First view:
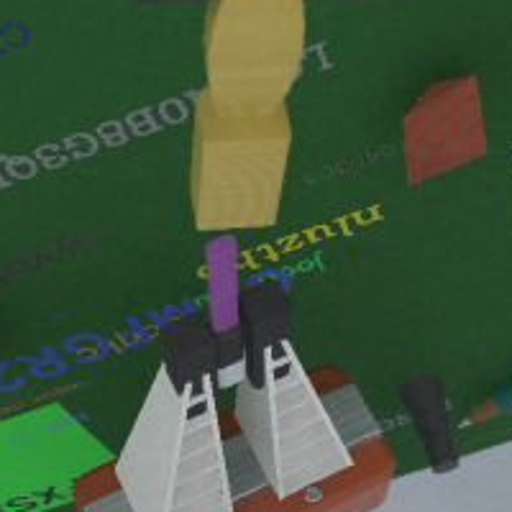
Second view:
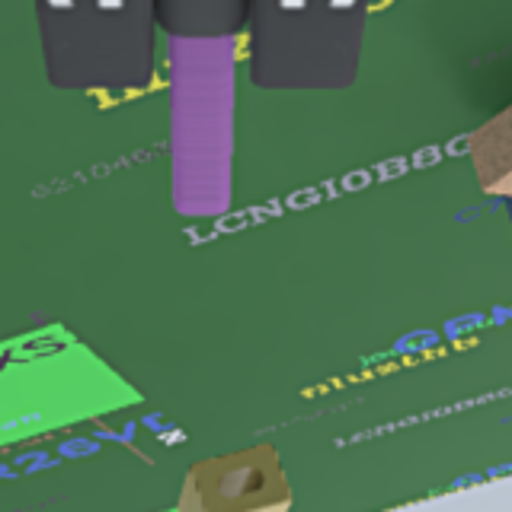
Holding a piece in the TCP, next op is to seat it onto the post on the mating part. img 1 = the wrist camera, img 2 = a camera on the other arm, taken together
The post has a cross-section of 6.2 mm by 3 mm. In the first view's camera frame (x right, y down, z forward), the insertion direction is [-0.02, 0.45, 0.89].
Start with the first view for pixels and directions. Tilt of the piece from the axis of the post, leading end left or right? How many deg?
Left, 5°
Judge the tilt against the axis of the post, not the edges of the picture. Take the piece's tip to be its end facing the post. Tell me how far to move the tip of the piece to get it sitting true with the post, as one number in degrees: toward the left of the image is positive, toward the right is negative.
-5°
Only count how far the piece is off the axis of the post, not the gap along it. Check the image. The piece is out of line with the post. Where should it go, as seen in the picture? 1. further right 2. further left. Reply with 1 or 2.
2
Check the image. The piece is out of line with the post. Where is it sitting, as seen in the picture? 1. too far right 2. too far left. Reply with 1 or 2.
1
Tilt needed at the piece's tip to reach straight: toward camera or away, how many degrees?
Away, 2°
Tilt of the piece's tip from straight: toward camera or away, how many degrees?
Toward, 2°
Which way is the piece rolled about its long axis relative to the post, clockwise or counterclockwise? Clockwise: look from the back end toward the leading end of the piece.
Clockwise
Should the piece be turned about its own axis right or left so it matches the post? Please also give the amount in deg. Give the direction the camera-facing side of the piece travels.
Right, 18°
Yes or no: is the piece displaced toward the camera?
Yes
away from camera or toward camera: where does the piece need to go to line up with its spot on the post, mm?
away from camera, 19 mm
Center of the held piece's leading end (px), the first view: (232, 204)
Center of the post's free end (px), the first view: (220, 244)
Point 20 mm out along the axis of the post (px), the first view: (217, 186)
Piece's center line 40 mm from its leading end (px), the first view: (255, 18)
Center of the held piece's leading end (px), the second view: (241, 482)
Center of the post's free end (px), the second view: (201, 202)
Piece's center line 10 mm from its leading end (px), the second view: (231, 505)
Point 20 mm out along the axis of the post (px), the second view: (201, 283)
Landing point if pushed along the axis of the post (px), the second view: (251, 351)
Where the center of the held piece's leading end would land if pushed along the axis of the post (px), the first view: (237, 331)
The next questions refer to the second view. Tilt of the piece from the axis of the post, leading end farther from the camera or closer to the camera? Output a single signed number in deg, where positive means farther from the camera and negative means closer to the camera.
0
